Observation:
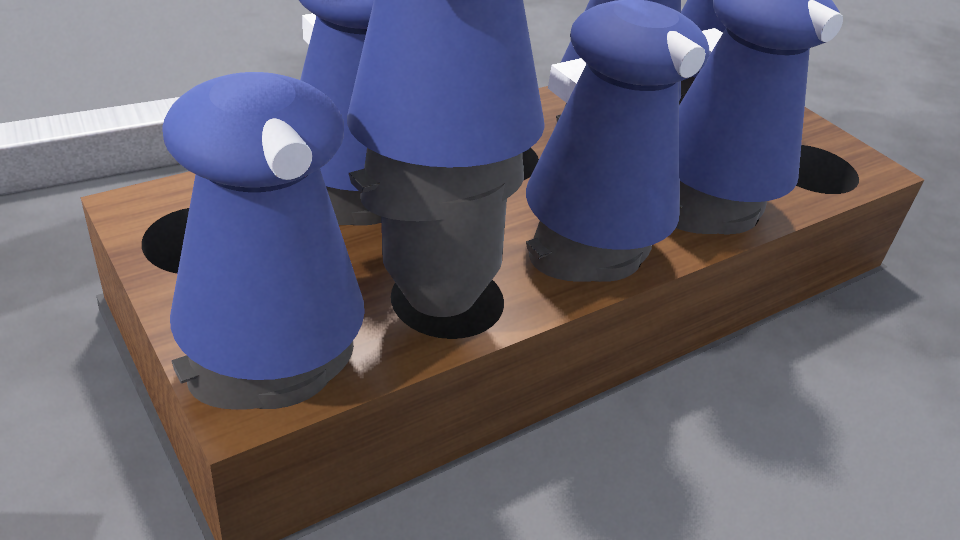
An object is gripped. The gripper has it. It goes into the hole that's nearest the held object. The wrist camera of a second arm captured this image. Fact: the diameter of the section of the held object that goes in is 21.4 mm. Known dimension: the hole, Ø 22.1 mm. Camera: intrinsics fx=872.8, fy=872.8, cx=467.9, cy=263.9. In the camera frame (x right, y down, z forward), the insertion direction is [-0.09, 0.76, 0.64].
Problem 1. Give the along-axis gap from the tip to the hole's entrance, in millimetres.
6.3 mm
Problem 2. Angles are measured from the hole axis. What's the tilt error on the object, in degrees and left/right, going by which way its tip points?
3.1° right
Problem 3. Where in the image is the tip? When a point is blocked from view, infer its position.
[441, 295]
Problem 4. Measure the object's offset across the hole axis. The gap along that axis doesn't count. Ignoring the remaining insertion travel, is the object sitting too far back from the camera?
No.
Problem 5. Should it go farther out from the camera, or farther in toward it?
Farther out from the camera, 6.3 mm.
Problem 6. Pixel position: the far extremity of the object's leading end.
[443, 275]
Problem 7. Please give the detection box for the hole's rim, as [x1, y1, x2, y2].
[391, 262, 504, 338]
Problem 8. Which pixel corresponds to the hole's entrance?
[447, 298]
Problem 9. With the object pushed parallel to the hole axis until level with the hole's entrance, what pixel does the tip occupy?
[439, 320]
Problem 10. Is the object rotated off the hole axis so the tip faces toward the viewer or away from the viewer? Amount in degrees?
Toward, 4.0°
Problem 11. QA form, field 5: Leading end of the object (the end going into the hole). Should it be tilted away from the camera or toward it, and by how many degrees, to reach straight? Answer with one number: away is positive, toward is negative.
4.0°
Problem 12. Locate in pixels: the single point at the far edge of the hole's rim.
[451, 262]
